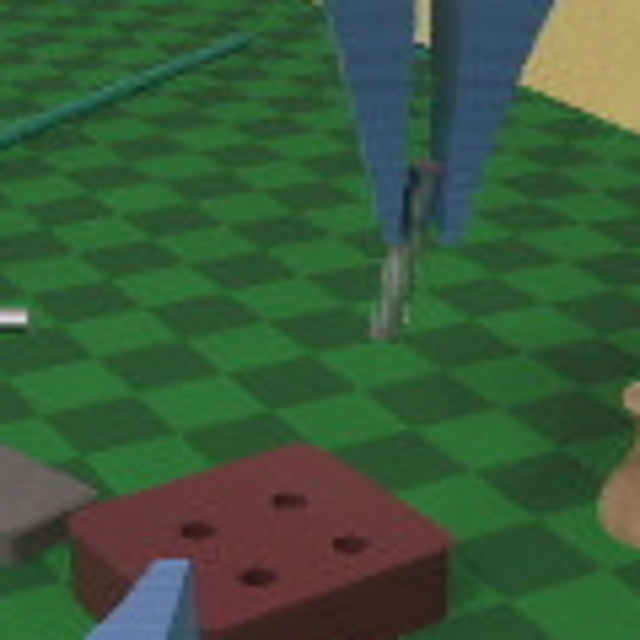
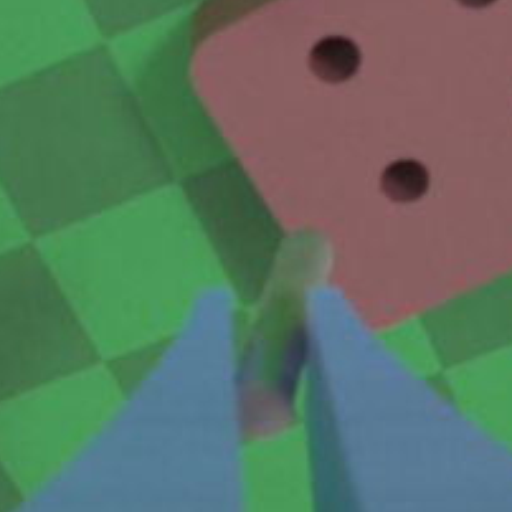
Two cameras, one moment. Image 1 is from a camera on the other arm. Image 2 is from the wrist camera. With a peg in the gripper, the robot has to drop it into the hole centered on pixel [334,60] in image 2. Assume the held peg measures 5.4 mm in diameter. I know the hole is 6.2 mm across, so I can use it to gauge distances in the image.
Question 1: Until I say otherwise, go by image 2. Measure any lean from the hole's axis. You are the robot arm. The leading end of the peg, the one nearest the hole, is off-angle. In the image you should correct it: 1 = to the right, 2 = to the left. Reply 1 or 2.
2

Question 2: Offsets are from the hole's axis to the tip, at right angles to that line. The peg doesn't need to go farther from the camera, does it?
No, it doesn't.

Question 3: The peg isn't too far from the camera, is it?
Yes, it is.

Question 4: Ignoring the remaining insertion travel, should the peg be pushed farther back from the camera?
No.

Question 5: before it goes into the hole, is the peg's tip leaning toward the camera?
no

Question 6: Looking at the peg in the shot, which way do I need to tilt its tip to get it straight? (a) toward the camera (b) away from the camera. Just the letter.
a

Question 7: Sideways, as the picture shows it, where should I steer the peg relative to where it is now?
Further right

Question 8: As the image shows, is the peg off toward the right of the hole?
No
